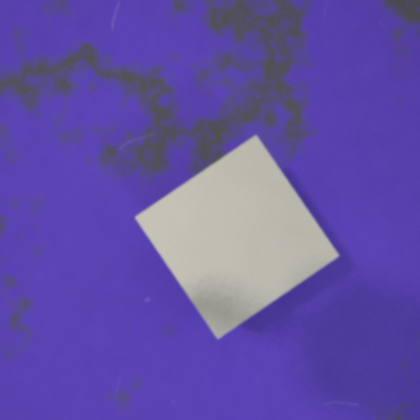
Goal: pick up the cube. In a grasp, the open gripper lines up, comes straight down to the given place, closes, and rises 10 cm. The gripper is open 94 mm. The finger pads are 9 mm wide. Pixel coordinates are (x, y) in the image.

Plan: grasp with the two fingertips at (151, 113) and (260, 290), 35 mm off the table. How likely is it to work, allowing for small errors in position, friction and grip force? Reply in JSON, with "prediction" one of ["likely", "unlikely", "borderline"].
{"prediction": "unlikely"}
